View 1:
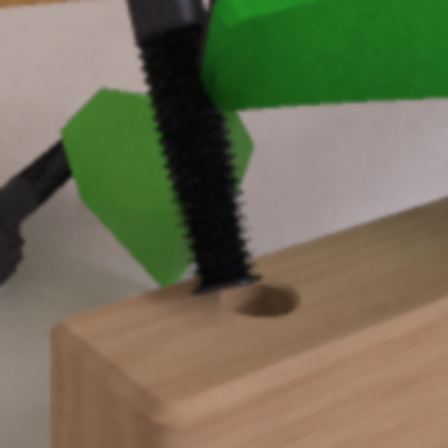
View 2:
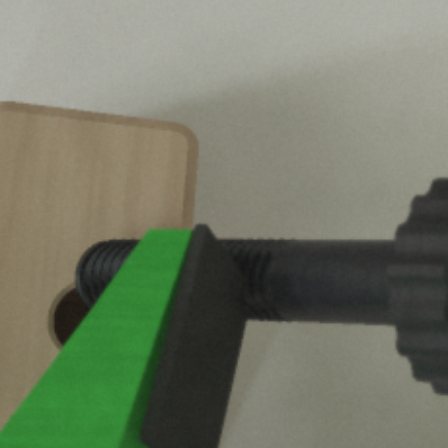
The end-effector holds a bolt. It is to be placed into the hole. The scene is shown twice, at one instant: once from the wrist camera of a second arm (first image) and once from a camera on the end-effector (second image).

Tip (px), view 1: (227, 288)
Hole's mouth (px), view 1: (257, 296)
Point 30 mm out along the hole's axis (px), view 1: (286, 75)
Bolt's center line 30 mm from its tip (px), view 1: (177, 62)
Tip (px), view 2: (107, 276)
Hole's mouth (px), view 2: (98, 319)
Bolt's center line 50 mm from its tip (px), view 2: (411, 282)
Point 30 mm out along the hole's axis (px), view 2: (128, 305)
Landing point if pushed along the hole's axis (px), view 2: (105, 278)
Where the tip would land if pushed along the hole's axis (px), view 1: (225, 305)
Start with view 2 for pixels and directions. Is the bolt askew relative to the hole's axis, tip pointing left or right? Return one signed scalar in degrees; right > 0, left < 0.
-31
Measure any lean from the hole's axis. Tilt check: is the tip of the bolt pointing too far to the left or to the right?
left
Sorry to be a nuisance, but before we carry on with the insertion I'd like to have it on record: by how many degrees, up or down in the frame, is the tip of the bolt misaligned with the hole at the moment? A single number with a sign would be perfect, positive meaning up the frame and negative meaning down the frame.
+3°
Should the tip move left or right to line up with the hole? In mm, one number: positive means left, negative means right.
0.4
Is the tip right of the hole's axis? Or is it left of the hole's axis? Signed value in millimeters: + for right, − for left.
0.4
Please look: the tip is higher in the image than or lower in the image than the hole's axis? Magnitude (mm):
Higher, 5.5 mm
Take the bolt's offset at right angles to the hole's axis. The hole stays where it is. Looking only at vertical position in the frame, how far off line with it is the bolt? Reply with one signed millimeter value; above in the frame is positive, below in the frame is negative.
+5.5 mm
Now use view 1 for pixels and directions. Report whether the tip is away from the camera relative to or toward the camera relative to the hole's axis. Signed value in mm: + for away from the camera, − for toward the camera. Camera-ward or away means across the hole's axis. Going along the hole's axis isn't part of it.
-3.6
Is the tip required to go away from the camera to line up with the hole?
Yes
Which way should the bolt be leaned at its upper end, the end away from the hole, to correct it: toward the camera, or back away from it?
Toward the camera
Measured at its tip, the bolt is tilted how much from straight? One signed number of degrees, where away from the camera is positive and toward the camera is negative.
-25°
